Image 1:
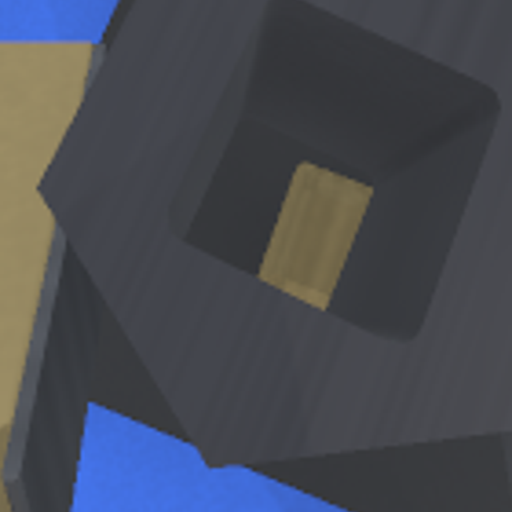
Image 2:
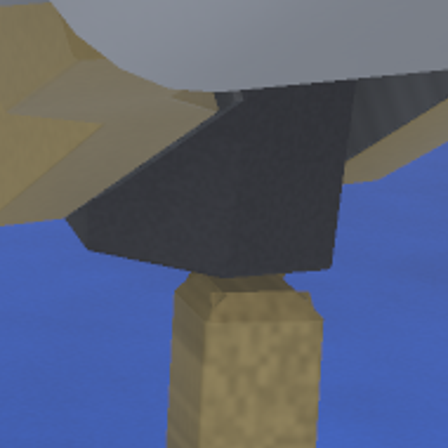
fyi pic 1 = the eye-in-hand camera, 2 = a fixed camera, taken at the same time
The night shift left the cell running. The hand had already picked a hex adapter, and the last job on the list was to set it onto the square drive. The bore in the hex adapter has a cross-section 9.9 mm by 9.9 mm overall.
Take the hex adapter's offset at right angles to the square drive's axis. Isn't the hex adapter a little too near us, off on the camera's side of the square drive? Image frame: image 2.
Yes
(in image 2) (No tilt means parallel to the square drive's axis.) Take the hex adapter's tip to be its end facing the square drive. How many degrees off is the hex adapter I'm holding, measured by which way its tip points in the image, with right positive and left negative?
-4°
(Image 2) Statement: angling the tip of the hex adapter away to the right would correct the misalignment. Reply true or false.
true
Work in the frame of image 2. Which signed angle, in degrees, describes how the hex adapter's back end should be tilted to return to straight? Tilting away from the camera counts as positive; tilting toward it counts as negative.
-2°
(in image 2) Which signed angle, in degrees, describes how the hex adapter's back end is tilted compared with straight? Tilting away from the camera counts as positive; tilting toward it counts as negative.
+2°
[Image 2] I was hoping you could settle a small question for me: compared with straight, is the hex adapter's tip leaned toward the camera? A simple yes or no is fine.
Yes
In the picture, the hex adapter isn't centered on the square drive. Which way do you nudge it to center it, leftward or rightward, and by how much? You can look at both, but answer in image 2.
Rightward, 4 mm
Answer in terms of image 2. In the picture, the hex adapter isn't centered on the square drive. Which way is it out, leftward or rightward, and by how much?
Leftward, 4 mm
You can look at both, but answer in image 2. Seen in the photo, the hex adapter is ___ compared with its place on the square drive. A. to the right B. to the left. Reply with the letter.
B
